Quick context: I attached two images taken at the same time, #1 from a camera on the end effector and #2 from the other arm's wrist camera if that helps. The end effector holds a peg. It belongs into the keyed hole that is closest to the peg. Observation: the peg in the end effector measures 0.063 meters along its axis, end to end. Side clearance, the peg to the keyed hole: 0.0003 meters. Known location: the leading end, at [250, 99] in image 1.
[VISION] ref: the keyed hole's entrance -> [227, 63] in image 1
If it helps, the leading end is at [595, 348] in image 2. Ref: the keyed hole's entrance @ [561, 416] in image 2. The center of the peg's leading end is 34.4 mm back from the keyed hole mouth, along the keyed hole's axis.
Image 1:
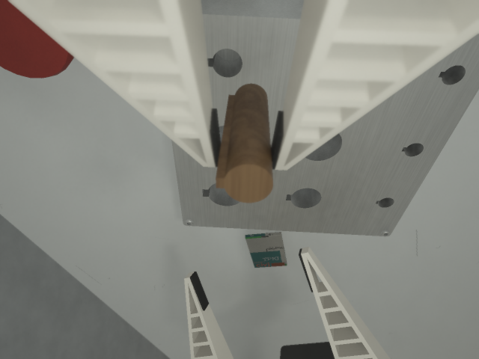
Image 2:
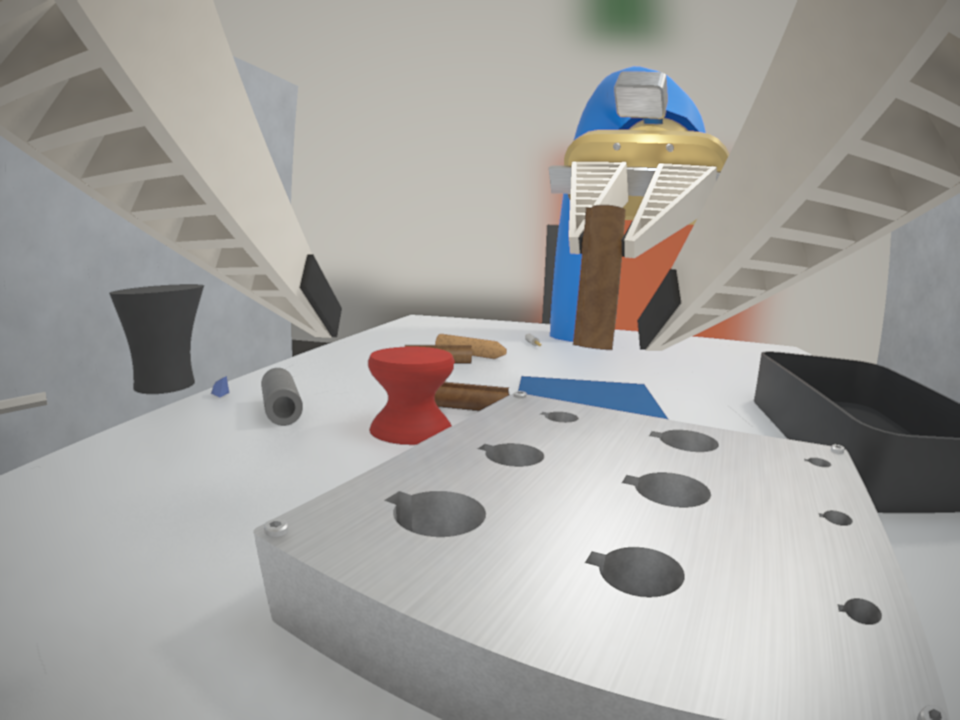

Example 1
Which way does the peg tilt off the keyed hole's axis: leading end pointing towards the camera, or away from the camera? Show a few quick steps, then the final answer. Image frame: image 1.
If it were straight, the peg would be seen about 32° from end-on
It's seen about 24° from end-on
Its back end leans 32 - 24 = 8° towards the camera, so its leading end points away from the camera
=> away
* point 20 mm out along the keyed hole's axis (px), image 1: [224, 82]
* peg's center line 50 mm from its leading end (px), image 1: [249, 161]
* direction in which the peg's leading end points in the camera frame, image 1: [0.04, -0.61, 0.79]
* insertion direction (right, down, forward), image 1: [0.04, -0.71, 0.70]
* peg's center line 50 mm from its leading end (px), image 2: [606, 235]
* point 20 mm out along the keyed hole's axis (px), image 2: [565, 375]
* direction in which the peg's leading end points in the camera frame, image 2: [-0.10, 0.99, 0.10]
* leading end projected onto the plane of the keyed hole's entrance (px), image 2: [588, 421]
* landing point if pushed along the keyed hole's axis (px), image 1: [251, 64]
